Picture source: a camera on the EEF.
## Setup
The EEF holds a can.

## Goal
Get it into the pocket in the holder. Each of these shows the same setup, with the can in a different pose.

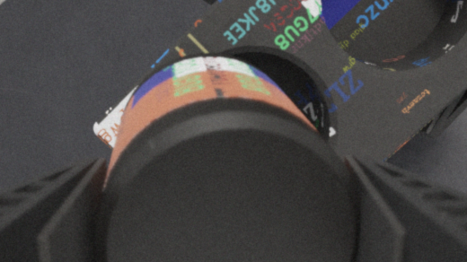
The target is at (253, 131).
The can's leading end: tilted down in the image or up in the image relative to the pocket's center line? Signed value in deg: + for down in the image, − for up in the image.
-4
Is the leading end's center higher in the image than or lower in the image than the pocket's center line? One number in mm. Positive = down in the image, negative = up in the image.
-3.4
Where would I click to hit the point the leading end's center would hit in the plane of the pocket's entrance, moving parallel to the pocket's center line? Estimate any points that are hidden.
(210, 120)
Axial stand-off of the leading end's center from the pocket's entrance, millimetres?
Unclear from nearly end-on: roughly 10 to 27 mm. A side view would help.

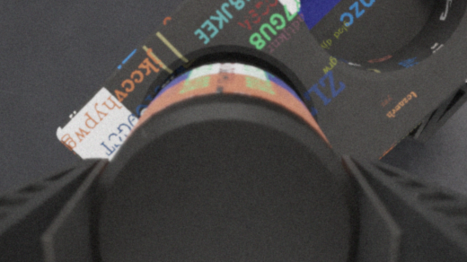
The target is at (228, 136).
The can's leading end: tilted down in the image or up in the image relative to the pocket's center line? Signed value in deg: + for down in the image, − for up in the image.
0
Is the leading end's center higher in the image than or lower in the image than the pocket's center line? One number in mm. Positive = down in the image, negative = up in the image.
0.0
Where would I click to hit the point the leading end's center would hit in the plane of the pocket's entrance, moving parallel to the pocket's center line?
(228, 136)
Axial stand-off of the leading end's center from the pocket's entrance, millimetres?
Unclear from nearly end-on: roughly 0 to 16 mm. A side view would help.

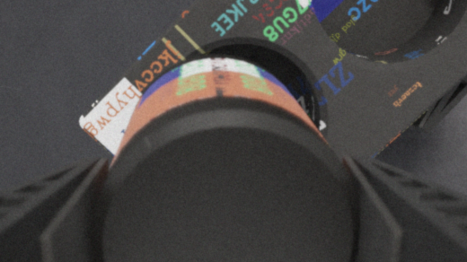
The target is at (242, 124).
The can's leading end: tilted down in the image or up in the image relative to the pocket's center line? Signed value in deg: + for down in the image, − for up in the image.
-3
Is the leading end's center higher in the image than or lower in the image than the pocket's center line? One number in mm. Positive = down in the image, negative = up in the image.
-0.4
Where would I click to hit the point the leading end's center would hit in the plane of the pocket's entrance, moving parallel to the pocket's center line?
(218, 123)
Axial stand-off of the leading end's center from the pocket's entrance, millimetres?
Unclear from nearly end-on: roughly 8 to 24 mm. A side view would help.

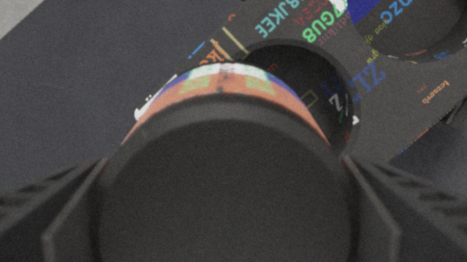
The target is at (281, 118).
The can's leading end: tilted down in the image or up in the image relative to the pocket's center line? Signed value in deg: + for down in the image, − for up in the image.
0
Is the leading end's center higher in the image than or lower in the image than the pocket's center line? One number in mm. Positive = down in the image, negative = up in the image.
-0.2
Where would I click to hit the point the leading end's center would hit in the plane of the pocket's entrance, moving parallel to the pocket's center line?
(233, 117)
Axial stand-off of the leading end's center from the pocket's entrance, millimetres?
Unclear from nearly end-on: roughly 22 to 39 mm. A side view would help.

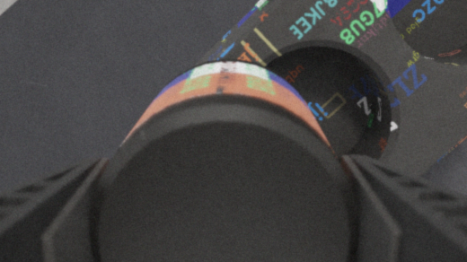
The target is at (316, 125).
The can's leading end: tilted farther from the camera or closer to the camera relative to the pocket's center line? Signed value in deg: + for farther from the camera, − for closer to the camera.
0
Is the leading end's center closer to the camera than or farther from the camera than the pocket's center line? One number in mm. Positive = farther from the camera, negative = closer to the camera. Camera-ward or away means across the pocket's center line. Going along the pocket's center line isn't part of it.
-7.3
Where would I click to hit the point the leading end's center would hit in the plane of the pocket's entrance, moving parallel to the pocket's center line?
(230, 125)
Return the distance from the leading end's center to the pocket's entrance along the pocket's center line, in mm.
17.7 mm

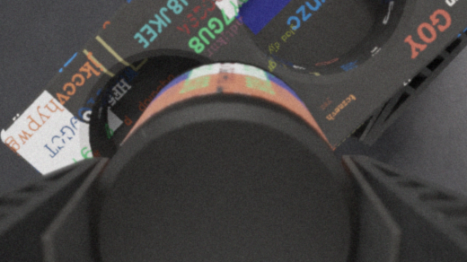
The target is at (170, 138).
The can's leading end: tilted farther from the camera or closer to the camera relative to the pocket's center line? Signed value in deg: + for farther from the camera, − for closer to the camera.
0
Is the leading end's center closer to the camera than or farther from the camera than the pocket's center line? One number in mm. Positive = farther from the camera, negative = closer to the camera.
-4.8
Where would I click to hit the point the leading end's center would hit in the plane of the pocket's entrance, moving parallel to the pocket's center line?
(228, 134)
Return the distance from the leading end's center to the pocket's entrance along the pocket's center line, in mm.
10.2 mm

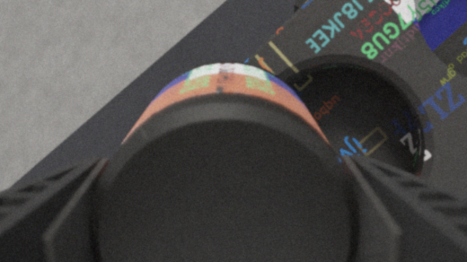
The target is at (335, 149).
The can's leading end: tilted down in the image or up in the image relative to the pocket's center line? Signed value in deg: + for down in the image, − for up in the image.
-10
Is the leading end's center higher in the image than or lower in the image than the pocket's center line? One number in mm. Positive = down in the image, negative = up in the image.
-1.5
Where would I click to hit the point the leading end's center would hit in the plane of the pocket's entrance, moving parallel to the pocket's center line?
(235, 141)
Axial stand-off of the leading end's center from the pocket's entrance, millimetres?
Unclear from nearly end-on: roughly 0 to 15 mm. A side view would help.

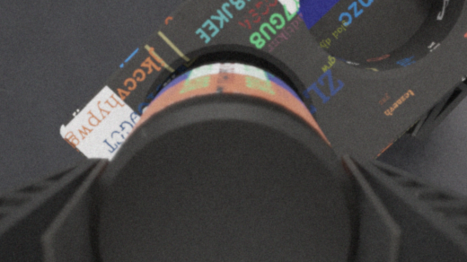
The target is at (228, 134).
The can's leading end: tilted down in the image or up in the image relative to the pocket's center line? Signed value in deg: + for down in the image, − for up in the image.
0
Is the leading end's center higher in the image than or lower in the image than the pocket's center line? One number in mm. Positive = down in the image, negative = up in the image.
0.0
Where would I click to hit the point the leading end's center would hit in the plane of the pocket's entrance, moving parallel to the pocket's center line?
(228, 133)
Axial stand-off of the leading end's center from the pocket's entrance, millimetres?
Unclear from nearly end-on: roughly 3 to 19 mm. A side view would help.
